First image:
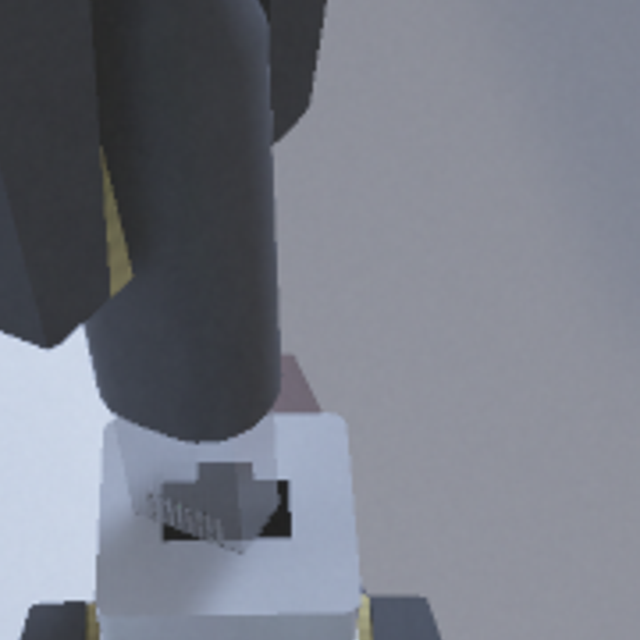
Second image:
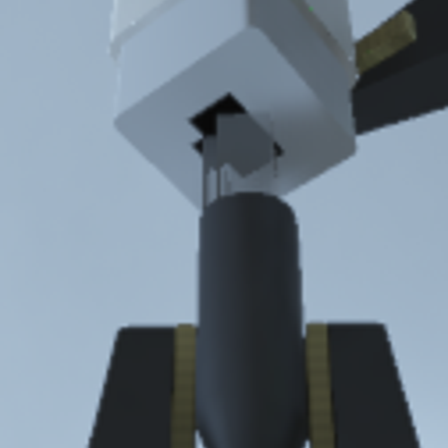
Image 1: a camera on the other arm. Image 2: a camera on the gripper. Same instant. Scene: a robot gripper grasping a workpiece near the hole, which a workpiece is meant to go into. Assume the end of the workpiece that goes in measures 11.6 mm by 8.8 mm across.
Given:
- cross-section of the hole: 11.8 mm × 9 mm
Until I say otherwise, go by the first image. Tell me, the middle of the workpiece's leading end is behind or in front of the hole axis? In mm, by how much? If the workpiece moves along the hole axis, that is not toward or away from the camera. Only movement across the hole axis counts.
in front, 0.4 mm
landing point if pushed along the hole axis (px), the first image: (206, 514)
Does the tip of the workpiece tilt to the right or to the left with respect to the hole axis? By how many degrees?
right, 3.4°
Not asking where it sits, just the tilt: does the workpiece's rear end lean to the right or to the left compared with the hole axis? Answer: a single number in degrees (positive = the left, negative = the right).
3.4
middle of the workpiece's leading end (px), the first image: (205, 509)
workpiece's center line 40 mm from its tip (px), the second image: (252, 403)
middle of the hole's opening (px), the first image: (226, 509)
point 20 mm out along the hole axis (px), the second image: (239, 242)
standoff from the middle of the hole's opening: 0.7 mm
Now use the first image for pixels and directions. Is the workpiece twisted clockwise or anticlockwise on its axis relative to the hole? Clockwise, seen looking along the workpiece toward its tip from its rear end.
clockwise
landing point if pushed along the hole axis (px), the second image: (248, 144)
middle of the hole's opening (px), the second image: (236, 136)
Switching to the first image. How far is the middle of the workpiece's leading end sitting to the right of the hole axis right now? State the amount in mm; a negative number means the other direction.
-1.9
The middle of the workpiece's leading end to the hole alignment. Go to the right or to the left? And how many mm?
right, 1.9 mm
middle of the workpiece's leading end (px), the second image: (248, 147)
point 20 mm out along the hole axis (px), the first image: (223, 349)
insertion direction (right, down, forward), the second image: [-0.02, -0.77, 0.64]
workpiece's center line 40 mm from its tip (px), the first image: (149, 81)
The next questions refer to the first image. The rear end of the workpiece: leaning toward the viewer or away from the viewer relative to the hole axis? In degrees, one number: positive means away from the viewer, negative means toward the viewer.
3.5
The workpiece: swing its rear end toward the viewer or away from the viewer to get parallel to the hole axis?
toward
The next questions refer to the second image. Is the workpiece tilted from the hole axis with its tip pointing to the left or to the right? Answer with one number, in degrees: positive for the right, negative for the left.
0.8
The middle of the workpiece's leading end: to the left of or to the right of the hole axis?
right
